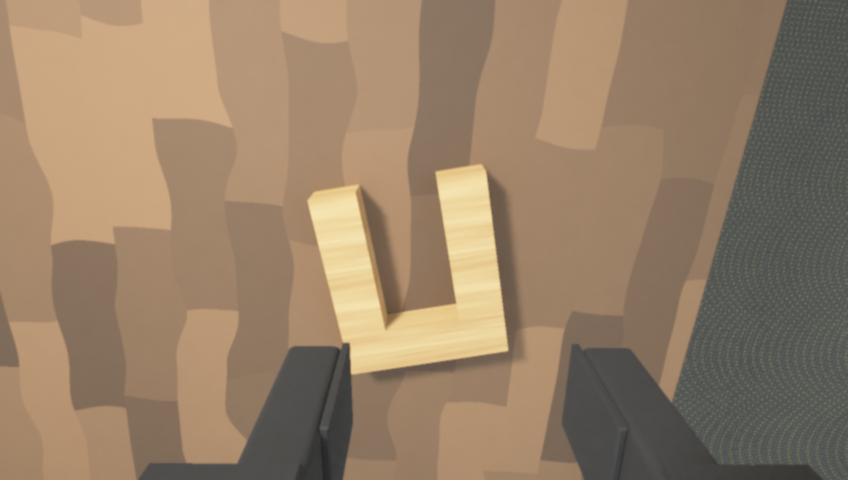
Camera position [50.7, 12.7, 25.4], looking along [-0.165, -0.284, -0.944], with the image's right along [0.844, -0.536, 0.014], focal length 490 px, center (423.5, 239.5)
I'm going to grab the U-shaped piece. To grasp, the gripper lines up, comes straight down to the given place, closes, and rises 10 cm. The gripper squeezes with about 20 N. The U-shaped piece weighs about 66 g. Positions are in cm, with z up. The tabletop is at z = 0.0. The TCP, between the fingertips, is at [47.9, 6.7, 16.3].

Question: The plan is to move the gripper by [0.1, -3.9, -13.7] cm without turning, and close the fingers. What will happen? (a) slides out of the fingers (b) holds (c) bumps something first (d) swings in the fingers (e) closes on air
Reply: e
